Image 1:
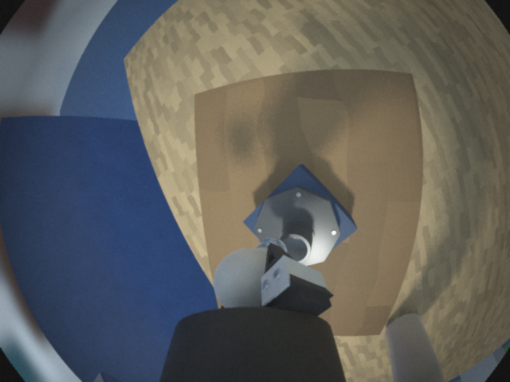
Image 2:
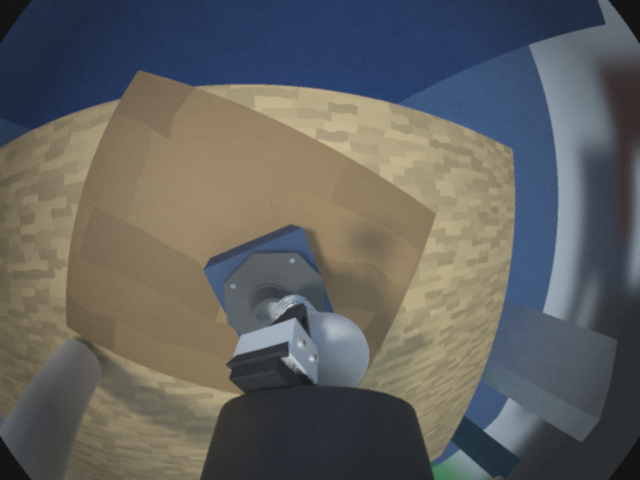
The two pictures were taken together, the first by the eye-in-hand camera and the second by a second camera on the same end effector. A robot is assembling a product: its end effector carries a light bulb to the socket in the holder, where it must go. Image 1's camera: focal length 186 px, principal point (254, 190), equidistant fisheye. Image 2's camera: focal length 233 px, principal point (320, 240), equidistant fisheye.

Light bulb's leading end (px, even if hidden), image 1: (273, 250)
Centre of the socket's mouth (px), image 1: (293, 249)
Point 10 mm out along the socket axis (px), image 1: (291, 255)
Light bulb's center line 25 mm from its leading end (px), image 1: (264, 262)
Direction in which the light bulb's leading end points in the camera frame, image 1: [0.35, -0.10, 0.93]
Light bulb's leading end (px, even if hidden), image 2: (292, 310)
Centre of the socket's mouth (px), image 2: (273, 318)
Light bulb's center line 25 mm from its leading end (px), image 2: (304, 328)
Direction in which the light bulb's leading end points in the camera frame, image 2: [-0.39, -0.16, 0.91]
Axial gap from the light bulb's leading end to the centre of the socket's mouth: 14.9 mm
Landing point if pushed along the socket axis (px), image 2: (287, 302)
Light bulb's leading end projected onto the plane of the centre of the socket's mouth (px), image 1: (277, 243)
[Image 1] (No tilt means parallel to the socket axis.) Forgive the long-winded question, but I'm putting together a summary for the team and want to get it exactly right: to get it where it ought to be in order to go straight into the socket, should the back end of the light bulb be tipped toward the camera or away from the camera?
Away
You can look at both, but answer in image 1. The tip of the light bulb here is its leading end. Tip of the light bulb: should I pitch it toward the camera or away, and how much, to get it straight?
Toward, 4°
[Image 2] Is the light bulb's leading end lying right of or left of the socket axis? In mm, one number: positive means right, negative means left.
15.0
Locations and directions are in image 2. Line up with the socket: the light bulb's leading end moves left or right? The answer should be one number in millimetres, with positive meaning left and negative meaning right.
15.0
